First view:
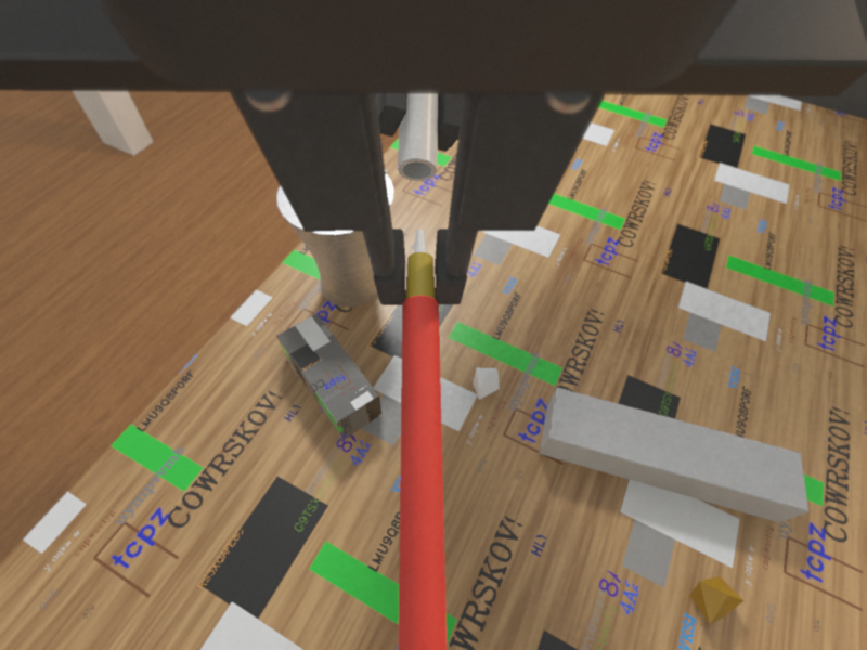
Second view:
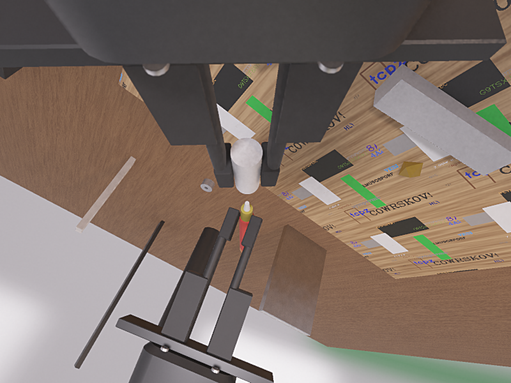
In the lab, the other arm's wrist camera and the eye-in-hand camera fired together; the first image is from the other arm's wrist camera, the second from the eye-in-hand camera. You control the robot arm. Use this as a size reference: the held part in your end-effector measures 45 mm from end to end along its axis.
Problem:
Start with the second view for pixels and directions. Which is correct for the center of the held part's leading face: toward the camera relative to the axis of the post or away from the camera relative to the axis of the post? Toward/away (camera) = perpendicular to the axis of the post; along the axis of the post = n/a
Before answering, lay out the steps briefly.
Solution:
The second view: leading end at (247, 182), post at (247, 203)
The first view: leading end at (417, 170), post at (420, 231)
Let g be the gap along the axis, d the offset away from the second view's camera, and s the offset to the right in the second view
s ≈ -0.4 mm
In the second view it looks 12.1 mm out along the axis: 0.37 g + 0.93 d = 12.1
In the first view it looks 21.6 mm out along the axis: 0.82 g - 0.54 d - 0.18 s = 21.6
Solving: g = 27.6 mm, d = 2.0 mm
Answer: Away
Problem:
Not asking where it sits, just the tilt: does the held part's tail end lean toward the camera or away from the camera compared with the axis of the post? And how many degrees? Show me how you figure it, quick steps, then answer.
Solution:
If it were straight, the held part would be seen about 26° from end-on
It's seen about 18° from end-on
Its tail end leans 26 - 18 = 8° toward the camera, so its leading end points away from the camera
Answer: 8° toward
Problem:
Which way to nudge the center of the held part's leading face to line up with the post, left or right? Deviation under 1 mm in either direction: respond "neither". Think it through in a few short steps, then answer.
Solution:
Leading end at (247, 182), post at (247, 203)
Gap along the axis ≈ 27.5 mm
Pushed straight on, it lands at (246, 200)
Its miss has a component of 0.6 px left
Scale that way ≈ 1.47 px/mm
Offset = 0.6 / 1.47 = 0.4 mm
Answer: neither
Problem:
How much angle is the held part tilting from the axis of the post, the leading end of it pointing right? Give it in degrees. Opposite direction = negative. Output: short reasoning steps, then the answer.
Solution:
Leading end at (247, 182)
30 mm back along its center line: (246, 164)
If it were straight, that would be at (248, 156)
The difference has a component of 1.2 px left
At about 2.02 px/mm, that's 1.2 / 2.02 = 0.6 mm
Its tail end leans asin(0.6 / 30) = 1° that way, so its leading end points right
Answer: 1
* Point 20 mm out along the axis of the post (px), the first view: (420, 184)
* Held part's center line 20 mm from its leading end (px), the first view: (418, 123)
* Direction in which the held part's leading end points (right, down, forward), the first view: [-0.01, 0.96, -0.27]
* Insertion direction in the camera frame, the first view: [0.02, 0.91, -0.40]
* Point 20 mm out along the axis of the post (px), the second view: (247, 191)
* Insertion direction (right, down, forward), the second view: [-0.04, 0.41, 0.91]
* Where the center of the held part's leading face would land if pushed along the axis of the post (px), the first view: (417, 234)
